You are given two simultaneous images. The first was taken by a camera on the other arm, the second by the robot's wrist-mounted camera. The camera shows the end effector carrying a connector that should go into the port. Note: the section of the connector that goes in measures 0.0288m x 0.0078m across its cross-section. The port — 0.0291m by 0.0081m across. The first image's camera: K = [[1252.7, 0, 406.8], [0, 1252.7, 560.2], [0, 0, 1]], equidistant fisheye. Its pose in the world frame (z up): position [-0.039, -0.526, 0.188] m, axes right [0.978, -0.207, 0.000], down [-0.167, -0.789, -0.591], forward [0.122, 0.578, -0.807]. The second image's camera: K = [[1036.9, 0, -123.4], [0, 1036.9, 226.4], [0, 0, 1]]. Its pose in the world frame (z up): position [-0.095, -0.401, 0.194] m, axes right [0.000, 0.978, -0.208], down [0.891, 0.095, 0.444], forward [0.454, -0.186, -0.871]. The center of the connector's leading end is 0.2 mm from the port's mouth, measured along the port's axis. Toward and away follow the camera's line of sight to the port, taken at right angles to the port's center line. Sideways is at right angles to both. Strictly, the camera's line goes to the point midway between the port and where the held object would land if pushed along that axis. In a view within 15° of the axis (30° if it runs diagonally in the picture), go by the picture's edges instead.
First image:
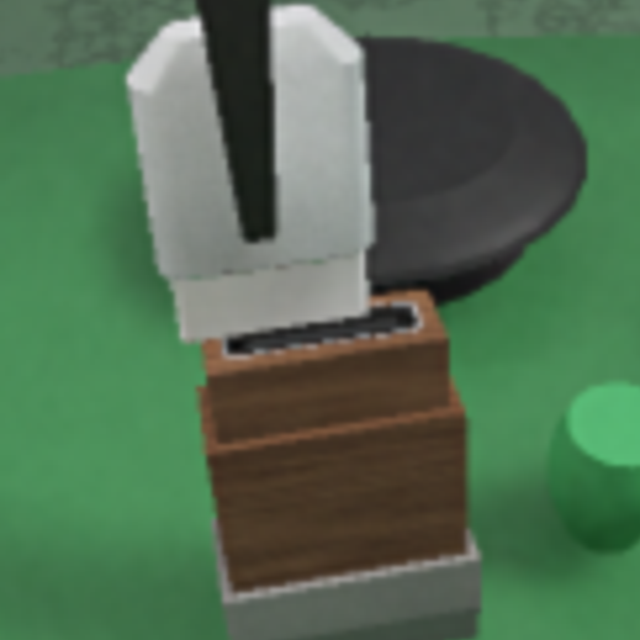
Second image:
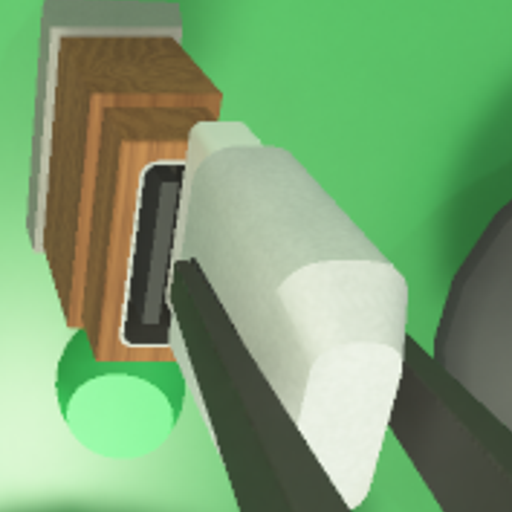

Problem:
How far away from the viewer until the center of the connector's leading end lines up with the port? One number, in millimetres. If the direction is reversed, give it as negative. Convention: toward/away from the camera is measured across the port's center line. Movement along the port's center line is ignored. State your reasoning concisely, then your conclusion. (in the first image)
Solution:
The first image: leading end at [273, 317], port at [320, 328]
The second image: leading end at [204, 217], port at [161, 258]
Let g be the gap along the axis, d the offset away from the first image's camera, and s the offset to the right in the first image
s ≈ -6.9 mm
In the first image it looks 2.5 mm out along the axis: 0.86 g + 0.52 d + 0.01 s = 2.5
In the second image it looks 7.8 mm across the axis (right is positive): 0.83 d - 0.56 s = 7.8
Solving: g = 0.1 mm, d = 4.7 mm
So: -4.7
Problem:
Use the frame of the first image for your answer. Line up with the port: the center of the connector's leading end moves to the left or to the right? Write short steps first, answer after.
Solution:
Leading end at [273, 317], port at [320, 328]
Gap along the axis ≈ 0.2 mm
Pushed straight in, it lands at [273, 318]
Its miss has a component of 45.5 px to the left
Scale that way ≈ 6.59 px/mm
Offset = 45.5 / 6.59 = 6.9 mm
So: right
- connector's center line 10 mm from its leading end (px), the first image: [266, 260]
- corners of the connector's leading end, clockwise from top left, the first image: [179, 319], [361, 291], [370, 316], [181, 345]
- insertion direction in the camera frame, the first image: [0.04, 0.74, 0.67]
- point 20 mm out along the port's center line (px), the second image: [200, 335]
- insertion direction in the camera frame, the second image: [0.00, -0.45, 0.89]
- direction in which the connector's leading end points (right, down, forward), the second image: [0.00, -0.45, 0.89]
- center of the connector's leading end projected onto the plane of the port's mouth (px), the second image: [204, 217]
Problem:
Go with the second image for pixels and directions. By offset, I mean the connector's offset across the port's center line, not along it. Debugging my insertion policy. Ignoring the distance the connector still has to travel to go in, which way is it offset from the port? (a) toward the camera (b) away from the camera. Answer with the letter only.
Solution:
a
